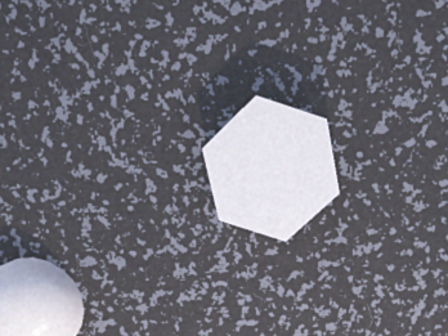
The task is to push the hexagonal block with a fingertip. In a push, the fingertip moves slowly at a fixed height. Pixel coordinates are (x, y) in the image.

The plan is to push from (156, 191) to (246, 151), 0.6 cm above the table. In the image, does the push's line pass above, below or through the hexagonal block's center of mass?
Above it

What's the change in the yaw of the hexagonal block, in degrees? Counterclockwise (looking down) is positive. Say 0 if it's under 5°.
-19
